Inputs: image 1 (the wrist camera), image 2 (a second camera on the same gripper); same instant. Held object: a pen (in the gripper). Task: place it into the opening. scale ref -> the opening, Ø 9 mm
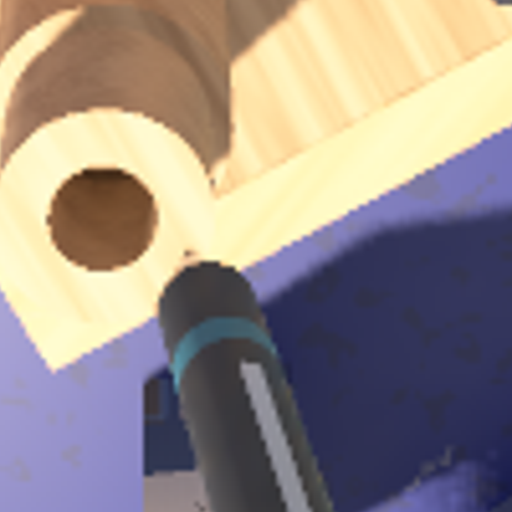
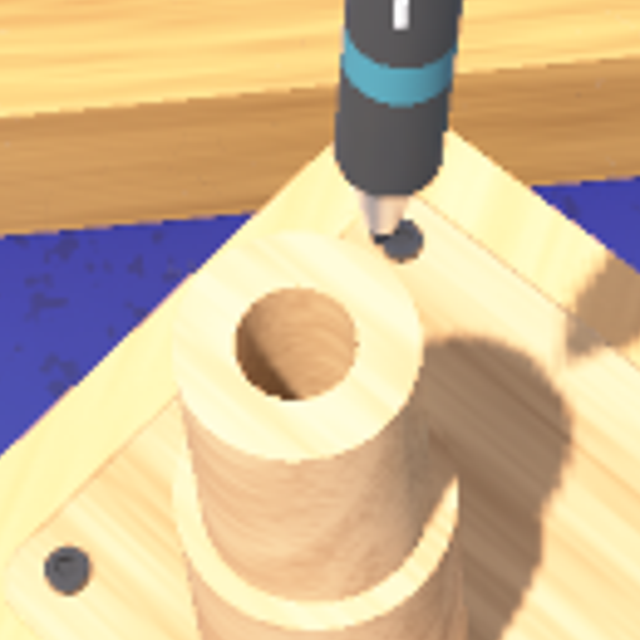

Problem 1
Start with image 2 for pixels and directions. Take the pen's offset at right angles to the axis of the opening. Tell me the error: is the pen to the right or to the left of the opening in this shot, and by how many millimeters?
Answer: To the right, 6.6 millimeters
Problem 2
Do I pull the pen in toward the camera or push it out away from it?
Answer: Pull it in toward the camera, 1.9 mm.
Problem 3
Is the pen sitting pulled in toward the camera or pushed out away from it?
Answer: Pushed out away from the camera, 1.9 mm.
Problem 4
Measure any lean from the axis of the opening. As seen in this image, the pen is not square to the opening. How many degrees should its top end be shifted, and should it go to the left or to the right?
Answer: 6 degrees, to the left
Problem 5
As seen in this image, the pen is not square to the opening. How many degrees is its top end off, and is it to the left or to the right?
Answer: 6 degrees, to the right
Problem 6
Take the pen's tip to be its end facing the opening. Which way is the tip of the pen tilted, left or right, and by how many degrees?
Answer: Left, 6 degrees
